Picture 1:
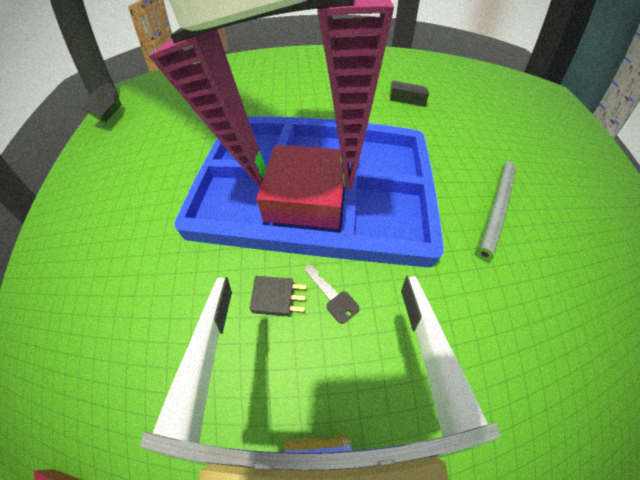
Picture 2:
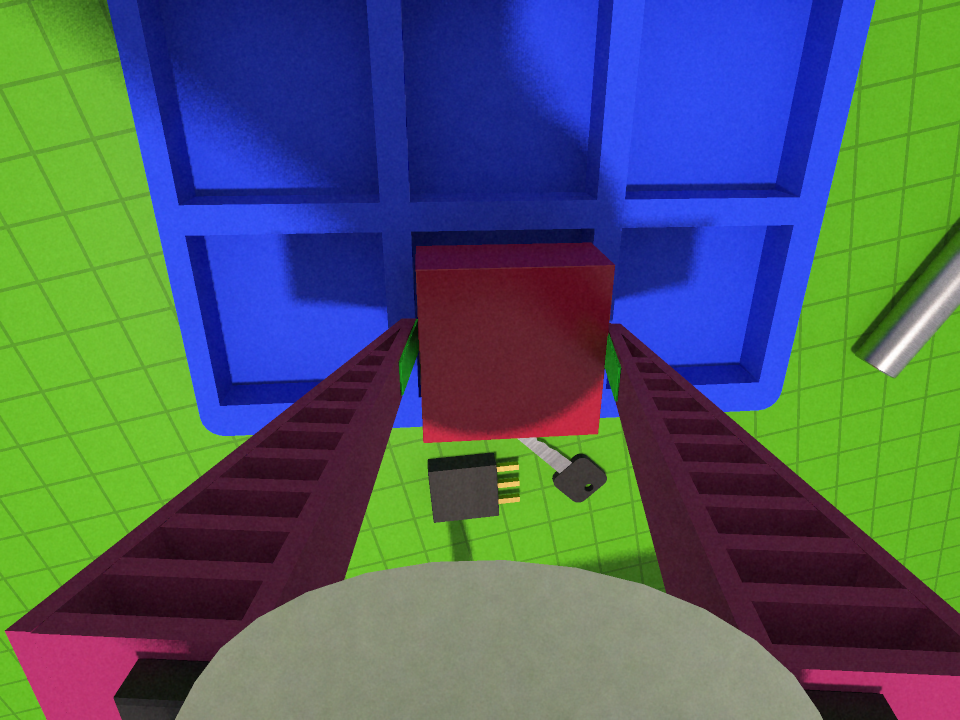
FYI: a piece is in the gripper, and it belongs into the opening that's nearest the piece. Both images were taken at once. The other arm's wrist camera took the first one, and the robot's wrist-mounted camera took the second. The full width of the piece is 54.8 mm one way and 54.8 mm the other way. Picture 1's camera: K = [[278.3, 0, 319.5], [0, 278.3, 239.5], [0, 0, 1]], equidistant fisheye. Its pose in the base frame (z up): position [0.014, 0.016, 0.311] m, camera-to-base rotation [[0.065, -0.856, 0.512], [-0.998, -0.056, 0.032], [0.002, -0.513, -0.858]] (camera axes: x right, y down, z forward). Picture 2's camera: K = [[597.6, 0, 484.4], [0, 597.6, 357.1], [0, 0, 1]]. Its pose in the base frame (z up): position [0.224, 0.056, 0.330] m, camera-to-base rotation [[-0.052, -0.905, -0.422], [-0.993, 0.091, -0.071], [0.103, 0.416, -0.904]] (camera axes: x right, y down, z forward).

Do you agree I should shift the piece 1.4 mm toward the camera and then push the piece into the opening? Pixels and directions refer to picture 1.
Not yet. That move goes the wrong way. Shift the piece 1.4 mm away from the camera. Then slide it straight in.
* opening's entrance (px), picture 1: (306, 197)
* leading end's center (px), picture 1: (305, 195)
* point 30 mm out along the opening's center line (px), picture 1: (305, 170)
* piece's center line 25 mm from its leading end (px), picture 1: (304, 172)
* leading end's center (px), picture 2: (503, 326)
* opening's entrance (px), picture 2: (502, 316)
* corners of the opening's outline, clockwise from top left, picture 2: (411, 231), (594, 228), (581, 390), (418, 397)
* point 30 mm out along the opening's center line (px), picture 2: (515, 353)
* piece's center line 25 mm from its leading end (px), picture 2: (514, 358)
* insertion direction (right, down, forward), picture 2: [-0.10, -0.42, 0.90]
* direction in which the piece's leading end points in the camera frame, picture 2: [-0.10, -0.42, 0.90]
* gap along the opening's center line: 4.7 mm
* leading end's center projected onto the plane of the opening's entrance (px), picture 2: (501, 321)
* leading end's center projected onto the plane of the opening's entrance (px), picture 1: (305, 199)
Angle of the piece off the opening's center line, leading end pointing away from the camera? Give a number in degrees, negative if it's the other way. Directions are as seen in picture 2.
-0.3
